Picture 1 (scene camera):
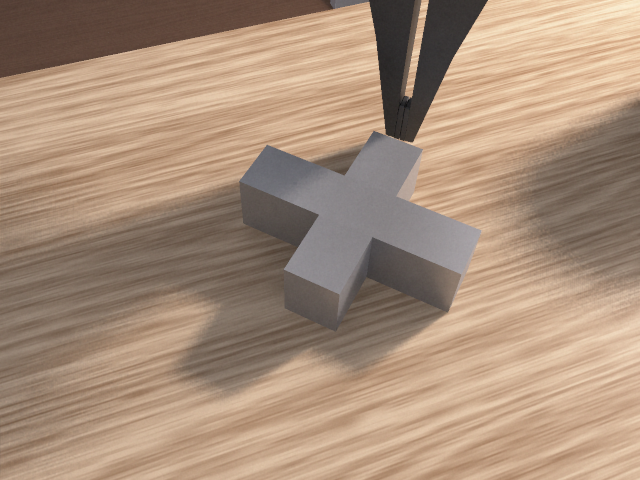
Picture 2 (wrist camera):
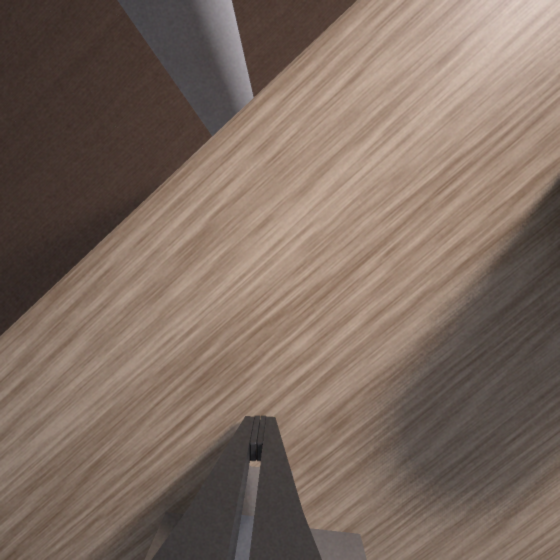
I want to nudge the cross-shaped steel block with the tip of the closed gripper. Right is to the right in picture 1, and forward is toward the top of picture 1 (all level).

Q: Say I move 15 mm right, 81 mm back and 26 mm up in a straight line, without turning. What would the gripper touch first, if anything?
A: The cross-shaped steel block
